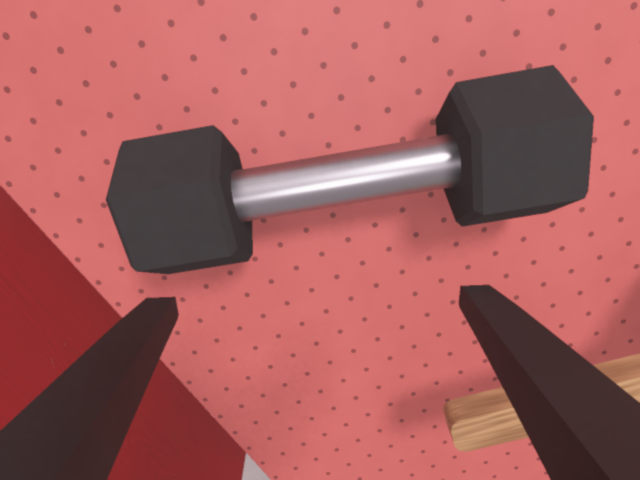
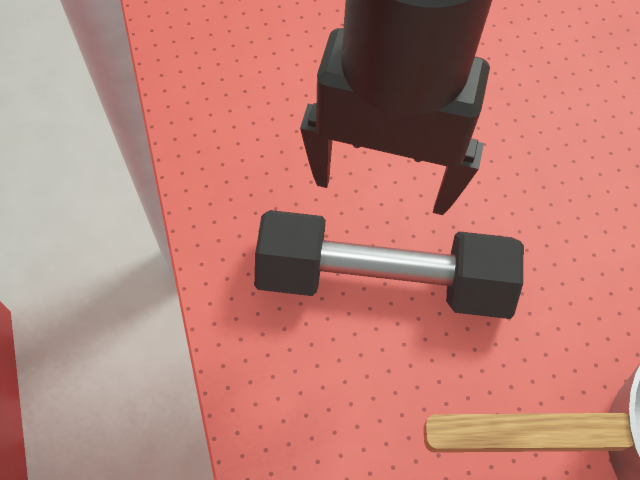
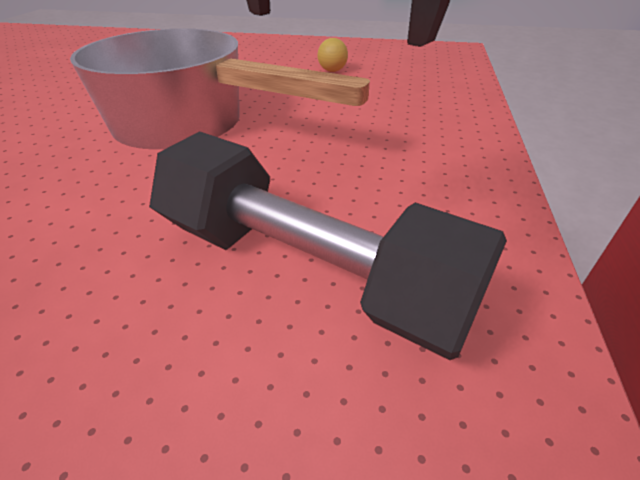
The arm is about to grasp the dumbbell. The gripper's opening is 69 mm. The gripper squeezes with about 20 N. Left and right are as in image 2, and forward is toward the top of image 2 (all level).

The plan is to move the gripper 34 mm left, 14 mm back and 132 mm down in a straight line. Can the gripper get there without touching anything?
No.
